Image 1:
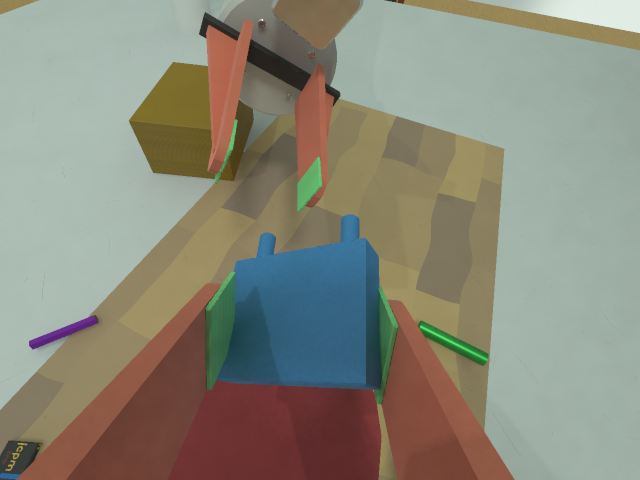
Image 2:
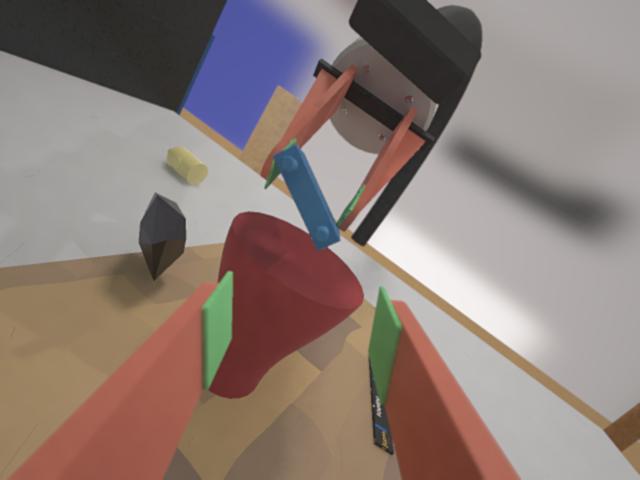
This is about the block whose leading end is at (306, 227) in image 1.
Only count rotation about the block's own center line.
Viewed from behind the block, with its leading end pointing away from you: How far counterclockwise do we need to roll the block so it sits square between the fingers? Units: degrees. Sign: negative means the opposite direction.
-32
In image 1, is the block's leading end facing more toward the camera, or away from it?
away
